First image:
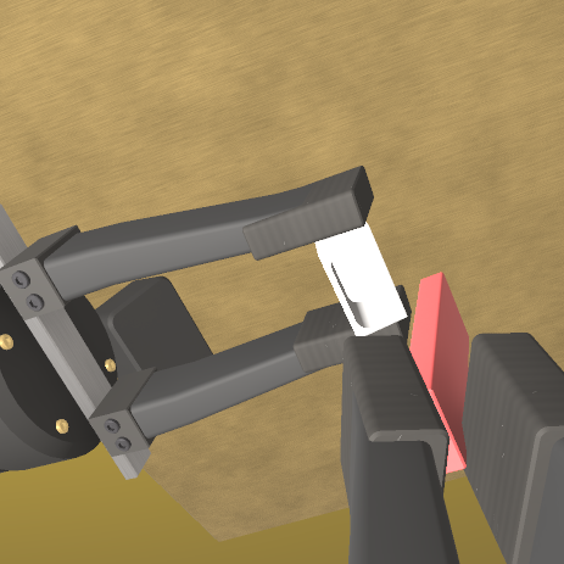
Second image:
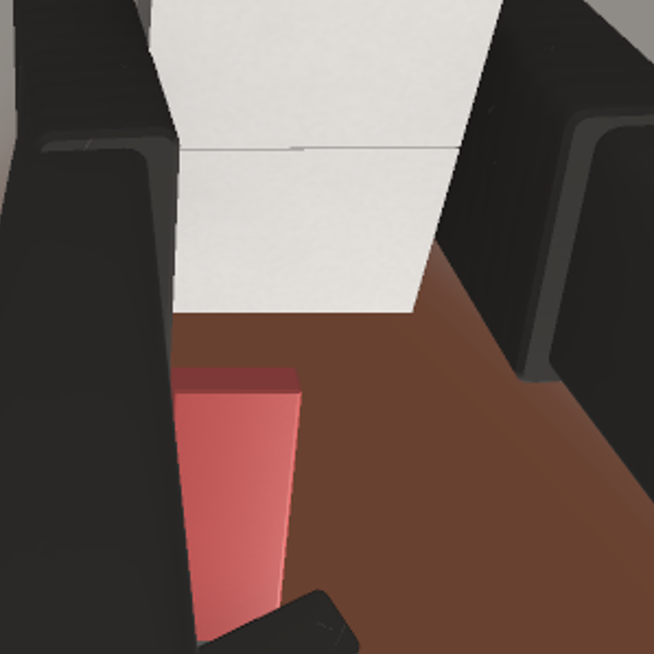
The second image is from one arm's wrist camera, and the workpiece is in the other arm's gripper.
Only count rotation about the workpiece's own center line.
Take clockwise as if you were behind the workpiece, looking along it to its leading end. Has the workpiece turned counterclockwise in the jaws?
yes

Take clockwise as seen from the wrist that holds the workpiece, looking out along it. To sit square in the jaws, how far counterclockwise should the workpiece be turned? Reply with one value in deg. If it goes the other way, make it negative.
-27

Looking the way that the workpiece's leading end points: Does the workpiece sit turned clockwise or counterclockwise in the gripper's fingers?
counterclockwise

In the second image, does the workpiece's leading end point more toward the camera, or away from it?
toward
